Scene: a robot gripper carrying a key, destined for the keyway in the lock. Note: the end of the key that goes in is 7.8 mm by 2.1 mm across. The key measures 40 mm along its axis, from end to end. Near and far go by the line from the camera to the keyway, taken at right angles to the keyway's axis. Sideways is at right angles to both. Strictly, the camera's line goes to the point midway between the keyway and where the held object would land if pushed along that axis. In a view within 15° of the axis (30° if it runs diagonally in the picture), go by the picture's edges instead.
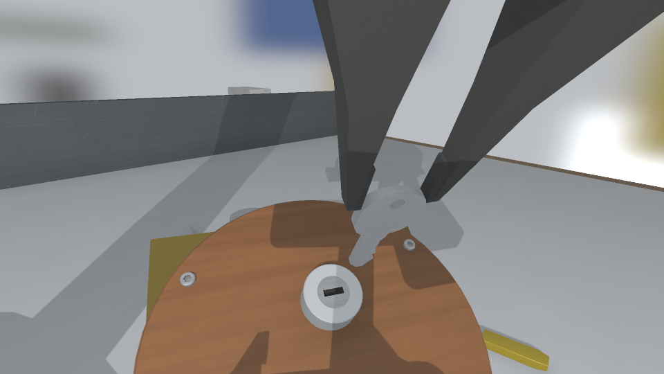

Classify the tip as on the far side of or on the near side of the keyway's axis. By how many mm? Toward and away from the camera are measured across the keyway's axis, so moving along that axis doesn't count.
Near side, 2 mm

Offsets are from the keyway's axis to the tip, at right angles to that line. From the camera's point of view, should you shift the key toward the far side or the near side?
The far side

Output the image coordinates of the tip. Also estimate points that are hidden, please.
[357, 263]

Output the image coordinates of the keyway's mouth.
[333, 291]

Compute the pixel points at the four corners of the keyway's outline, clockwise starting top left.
[323, 290], [342, 286], [344, 293], [324, 296]

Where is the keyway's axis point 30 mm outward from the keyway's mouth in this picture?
[350, 258]

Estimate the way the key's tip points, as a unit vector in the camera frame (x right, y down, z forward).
[-0.20, 0.62, 0.76]

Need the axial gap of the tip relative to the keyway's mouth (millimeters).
32 mm

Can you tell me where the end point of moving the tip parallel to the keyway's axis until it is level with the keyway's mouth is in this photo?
[338, 298]

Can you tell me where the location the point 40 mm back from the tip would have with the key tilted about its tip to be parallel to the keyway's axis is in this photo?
[398, 191]

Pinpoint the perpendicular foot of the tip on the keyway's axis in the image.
[352, 255]

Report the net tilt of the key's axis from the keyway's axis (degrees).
1°
